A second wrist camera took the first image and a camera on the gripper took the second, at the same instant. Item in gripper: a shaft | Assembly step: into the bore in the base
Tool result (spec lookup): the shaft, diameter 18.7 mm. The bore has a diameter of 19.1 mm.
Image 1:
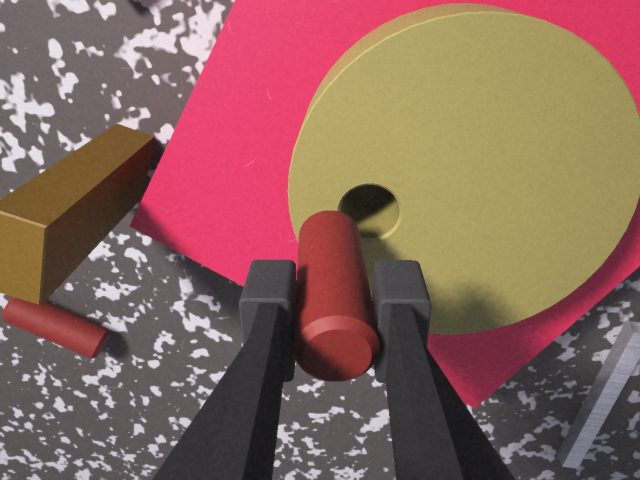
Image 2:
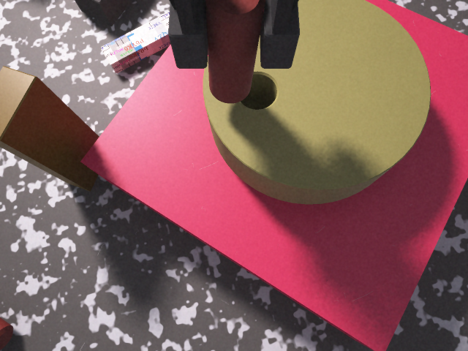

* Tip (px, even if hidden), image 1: [329, 234]
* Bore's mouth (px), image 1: [369, 213]
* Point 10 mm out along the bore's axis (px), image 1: [370, 228]
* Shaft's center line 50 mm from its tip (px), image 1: [336, 342]
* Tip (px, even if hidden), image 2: [229, 87]
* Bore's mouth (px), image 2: [257, 90]
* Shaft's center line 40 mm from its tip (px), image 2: [233, 26]
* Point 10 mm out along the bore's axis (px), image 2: [257, 79]
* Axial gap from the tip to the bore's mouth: 9.2 mm
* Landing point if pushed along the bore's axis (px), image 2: [230, 97]
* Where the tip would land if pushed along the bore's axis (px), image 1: [330, 221]

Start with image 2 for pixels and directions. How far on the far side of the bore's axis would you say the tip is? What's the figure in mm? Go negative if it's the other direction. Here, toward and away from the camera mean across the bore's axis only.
-2.9

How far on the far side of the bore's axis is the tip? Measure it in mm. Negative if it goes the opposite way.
-2.9

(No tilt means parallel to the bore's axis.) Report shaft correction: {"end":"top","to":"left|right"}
{"end":"top","to":"left"}

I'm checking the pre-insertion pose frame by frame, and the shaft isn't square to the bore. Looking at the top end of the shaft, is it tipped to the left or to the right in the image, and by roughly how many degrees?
To the right, about 5°

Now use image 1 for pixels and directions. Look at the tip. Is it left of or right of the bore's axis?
Left

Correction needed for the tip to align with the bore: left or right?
Right
